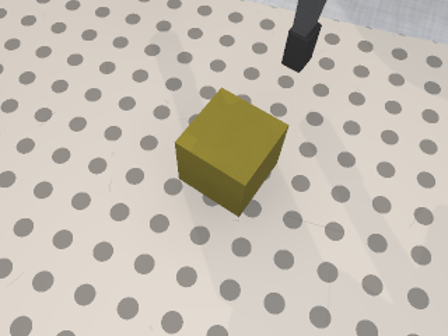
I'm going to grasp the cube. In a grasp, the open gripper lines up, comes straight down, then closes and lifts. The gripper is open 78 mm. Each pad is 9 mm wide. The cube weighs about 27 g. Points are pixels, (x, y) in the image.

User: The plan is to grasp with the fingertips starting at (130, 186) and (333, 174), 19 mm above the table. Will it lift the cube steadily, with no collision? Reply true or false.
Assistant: false
